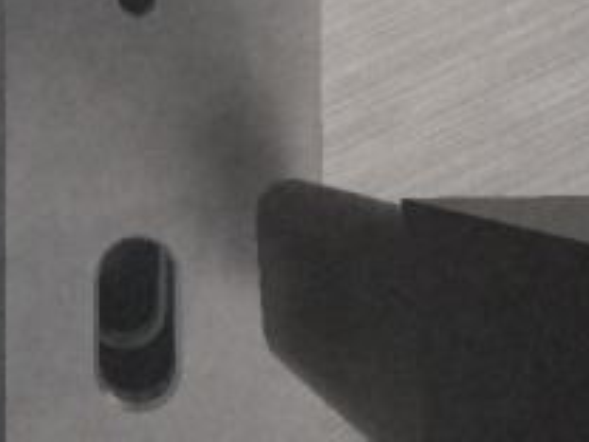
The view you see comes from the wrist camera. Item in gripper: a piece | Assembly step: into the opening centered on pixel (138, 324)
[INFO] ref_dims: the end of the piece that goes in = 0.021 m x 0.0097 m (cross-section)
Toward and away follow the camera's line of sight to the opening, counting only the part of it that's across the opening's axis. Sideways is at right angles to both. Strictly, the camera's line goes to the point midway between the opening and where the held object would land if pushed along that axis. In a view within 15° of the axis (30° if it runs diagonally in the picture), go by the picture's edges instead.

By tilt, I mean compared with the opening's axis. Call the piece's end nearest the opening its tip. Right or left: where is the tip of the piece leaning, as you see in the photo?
left
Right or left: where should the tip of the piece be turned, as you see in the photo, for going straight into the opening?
right
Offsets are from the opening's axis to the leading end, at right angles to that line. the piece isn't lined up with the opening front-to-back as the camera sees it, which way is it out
forward, toward the camera
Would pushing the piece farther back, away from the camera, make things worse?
No
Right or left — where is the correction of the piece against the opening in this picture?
Left
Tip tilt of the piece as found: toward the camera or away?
As found, the tip is tilted 15° away from the camera.
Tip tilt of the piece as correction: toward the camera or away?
As correction, the tip should be tilted 15° toward the camera.
